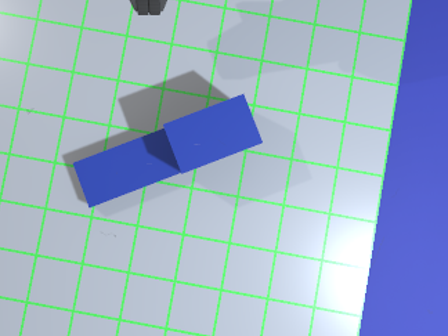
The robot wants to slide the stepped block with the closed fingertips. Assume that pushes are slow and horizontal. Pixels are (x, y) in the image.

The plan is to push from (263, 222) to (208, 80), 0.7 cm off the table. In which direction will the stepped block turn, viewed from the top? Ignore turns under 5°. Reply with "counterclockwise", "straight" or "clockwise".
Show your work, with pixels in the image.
In the image, it goes mostly up.
The center of mass is at (187, 144).
The push's line passes right of the center of mass.
Pushing up, right of the center of mass, turns it counterclockwise.
Answer: counterclockwise
